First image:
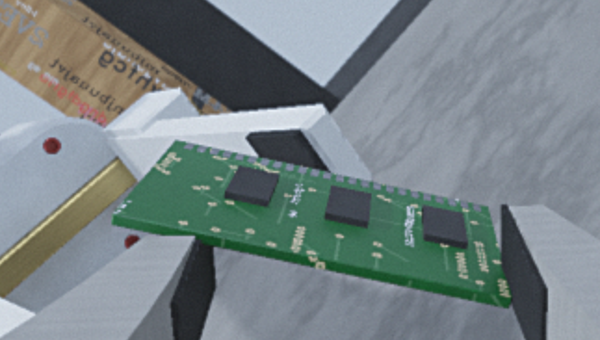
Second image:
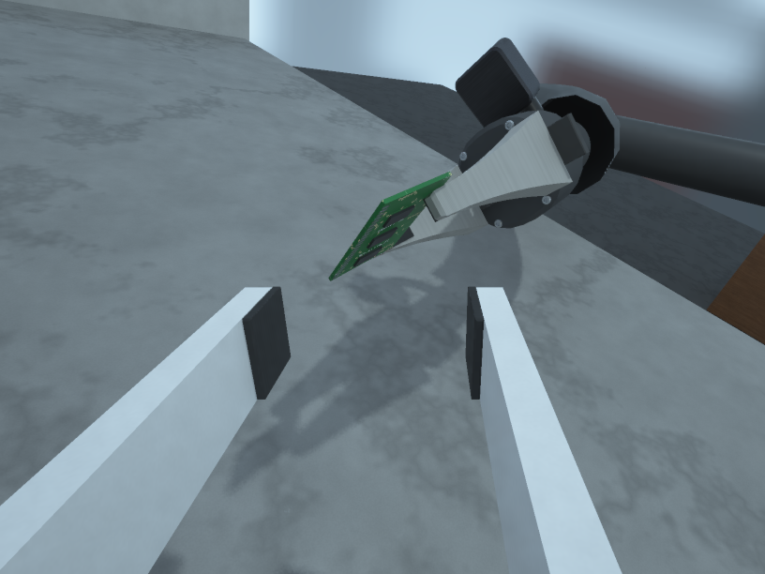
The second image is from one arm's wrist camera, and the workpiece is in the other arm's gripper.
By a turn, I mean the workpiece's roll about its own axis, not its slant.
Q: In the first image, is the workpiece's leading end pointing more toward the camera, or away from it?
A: Away

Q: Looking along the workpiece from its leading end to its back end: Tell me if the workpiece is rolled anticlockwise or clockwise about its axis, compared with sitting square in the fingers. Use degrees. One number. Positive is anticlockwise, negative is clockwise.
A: +13.9

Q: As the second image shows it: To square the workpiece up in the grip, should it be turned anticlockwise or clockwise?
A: Clockwise

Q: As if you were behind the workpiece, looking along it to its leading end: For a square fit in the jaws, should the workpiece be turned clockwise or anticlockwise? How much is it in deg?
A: Anticlockwise, 13.9 degrees

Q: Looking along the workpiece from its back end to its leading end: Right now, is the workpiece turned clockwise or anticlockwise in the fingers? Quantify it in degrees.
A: Clockwise, 13.9 degrees

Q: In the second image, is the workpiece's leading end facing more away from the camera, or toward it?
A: Toward
